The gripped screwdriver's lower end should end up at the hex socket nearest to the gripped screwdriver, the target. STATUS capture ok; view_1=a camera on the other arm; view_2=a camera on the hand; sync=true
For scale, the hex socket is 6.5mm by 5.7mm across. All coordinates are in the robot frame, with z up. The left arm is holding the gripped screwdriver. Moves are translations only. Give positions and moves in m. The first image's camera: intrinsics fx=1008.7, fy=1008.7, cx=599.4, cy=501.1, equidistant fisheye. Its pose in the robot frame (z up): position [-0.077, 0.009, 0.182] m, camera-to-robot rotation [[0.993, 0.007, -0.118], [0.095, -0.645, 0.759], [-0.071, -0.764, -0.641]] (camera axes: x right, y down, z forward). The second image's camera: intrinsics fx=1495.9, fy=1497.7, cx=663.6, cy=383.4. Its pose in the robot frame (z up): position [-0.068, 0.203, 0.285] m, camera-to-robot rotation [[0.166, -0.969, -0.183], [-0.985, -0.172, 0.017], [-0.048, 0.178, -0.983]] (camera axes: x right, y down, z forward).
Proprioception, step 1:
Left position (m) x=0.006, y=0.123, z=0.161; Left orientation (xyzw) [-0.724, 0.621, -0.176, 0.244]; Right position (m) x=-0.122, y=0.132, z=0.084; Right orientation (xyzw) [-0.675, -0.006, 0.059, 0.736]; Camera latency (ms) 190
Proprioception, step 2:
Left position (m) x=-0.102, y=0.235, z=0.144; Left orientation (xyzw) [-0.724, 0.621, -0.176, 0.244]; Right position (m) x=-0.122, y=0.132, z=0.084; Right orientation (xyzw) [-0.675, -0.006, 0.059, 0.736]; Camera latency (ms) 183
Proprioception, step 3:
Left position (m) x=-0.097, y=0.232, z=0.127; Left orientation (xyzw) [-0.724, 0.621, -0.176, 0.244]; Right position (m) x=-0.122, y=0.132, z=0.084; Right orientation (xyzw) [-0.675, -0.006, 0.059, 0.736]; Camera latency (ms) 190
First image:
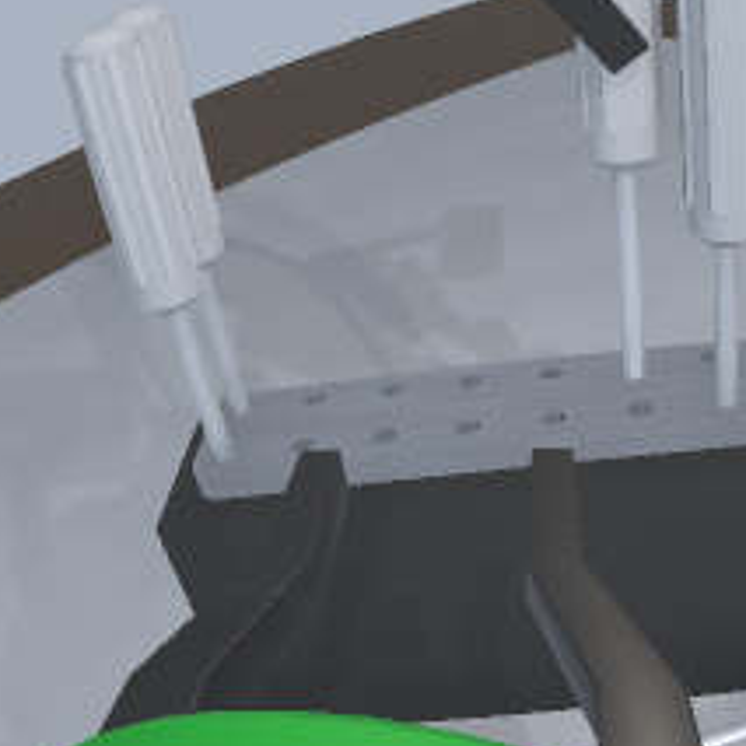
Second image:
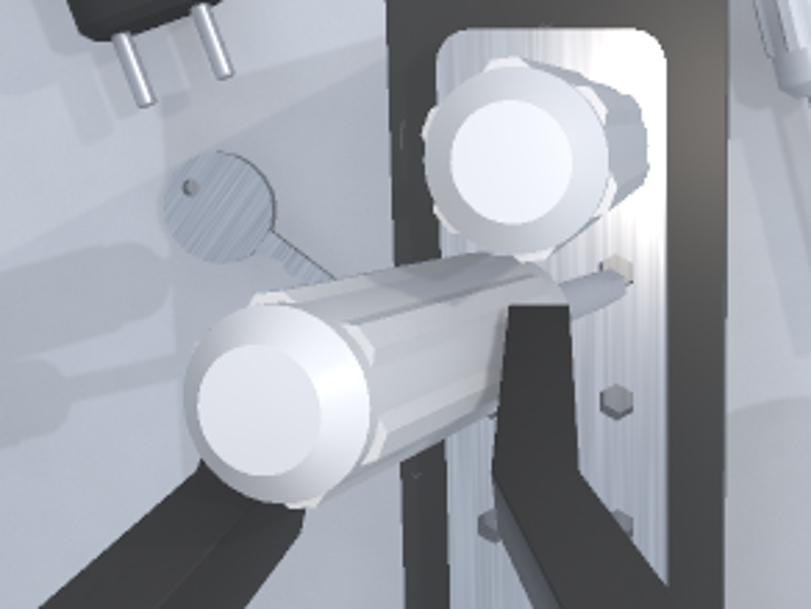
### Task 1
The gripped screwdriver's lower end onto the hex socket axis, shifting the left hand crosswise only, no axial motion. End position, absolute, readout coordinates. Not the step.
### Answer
x=-0.096, y=0.232, z=0.127
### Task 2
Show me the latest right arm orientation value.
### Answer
[-0.675, -0.006, 0.059, 0.736]
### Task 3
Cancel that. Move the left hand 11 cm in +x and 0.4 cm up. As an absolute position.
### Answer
x=0.013, y=0.232, z=0.131
